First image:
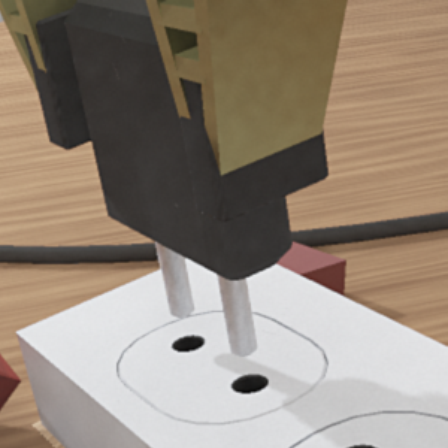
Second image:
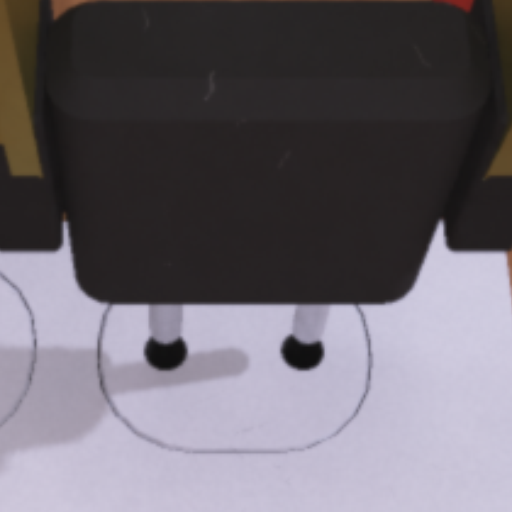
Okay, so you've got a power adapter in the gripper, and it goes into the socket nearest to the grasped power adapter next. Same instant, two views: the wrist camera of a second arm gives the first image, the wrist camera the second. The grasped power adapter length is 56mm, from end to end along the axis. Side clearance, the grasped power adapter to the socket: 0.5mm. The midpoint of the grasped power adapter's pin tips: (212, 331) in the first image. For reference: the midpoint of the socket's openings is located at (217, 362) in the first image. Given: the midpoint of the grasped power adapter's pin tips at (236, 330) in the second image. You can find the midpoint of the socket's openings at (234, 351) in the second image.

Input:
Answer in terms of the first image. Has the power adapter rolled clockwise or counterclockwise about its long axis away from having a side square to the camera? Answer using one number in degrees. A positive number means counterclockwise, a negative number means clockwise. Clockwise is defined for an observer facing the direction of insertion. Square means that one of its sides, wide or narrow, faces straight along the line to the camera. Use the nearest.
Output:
+28
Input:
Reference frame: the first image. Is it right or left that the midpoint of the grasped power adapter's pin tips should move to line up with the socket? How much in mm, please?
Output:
0.0 mm
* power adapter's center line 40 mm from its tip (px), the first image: (170, 105)
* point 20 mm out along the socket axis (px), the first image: (198, 258)
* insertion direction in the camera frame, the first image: [0.26, 0.85, 0.46]
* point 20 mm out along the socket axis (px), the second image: (242, 278)
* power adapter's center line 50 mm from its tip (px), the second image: (264, 82)
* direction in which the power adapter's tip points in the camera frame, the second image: [0.00, 0.38, 0.93]
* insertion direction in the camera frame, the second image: [0.00, 0.38, 0.93]
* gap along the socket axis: 6.2 mm
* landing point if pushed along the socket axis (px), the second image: (234, 351)
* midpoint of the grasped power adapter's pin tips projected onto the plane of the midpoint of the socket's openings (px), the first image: (218, 362)
